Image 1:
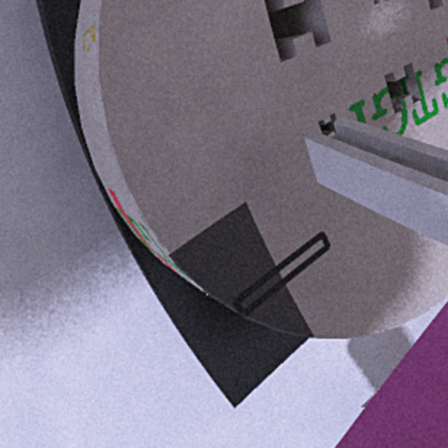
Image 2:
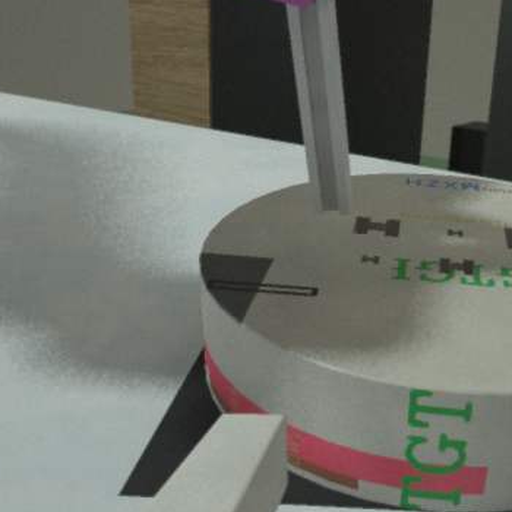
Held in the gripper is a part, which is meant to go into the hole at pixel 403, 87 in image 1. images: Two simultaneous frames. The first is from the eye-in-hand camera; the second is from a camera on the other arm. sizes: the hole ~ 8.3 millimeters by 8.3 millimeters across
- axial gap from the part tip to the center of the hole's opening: 12.2 mm
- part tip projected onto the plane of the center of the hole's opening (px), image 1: (292,146)
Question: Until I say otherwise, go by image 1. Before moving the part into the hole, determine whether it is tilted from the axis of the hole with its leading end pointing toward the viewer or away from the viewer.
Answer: away
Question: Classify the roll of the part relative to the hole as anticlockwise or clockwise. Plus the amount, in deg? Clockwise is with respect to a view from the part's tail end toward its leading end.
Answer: 0°
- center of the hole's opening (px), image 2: (457,266)
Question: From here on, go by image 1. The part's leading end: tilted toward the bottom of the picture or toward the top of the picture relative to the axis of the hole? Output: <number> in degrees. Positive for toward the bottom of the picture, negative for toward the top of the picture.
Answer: -10
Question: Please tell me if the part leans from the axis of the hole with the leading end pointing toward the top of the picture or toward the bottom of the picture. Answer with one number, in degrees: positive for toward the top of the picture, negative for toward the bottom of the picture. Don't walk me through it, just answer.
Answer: 10
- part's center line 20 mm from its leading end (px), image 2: (324,122)
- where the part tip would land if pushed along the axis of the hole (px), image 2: (332,255)
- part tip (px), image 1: (330,149)
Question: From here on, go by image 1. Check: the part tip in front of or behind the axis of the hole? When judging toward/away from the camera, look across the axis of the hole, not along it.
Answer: in front
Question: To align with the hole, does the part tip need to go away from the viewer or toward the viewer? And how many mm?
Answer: away, 27.1 mm
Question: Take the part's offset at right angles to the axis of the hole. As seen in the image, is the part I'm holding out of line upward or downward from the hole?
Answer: downward
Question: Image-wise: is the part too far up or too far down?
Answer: Too far down
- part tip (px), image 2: (333,206)
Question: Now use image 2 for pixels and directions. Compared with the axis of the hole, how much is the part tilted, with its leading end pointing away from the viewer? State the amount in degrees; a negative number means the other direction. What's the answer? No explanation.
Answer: 8
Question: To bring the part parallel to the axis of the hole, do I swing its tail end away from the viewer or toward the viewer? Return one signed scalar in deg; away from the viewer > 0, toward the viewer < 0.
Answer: 8
